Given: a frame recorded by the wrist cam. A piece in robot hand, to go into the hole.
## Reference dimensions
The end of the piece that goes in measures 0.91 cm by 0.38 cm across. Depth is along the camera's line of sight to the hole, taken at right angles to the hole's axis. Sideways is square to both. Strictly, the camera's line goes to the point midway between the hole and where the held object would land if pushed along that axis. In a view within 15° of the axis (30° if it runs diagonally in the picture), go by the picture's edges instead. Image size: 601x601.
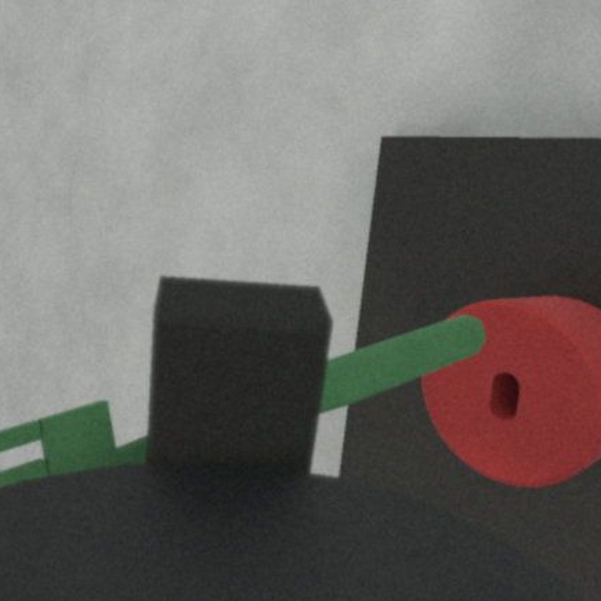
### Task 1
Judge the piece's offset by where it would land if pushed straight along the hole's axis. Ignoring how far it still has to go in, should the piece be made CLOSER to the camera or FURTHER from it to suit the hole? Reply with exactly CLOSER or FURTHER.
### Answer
FURTHER
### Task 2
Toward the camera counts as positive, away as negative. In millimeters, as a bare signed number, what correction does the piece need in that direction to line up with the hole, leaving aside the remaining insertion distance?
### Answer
-8
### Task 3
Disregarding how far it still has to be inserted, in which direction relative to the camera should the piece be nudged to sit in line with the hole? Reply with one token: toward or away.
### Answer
away
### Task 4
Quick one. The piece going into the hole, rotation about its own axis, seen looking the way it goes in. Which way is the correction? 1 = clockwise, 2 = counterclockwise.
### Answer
1
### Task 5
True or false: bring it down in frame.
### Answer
True
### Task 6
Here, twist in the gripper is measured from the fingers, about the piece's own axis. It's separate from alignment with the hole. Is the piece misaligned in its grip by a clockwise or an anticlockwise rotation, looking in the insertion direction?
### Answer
Anticlockwise
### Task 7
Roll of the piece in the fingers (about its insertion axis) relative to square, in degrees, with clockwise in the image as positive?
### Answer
-27°
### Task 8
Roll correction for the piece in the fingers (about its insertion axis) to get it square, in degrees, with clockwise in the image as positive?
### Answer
27°
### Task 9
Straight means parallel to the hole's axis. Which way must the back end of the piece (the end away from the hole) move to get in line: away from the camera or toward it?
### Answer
Toward it
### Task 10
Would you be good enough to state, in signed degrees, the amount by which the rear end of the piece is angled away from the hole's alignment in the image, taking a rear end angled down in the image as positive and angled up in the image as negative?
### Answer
+6°
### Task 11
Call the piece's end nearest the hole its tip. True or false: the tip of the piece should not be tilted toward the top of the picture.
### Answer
True
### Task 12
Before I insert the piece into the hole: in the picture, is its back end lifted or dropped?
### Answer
Dropped
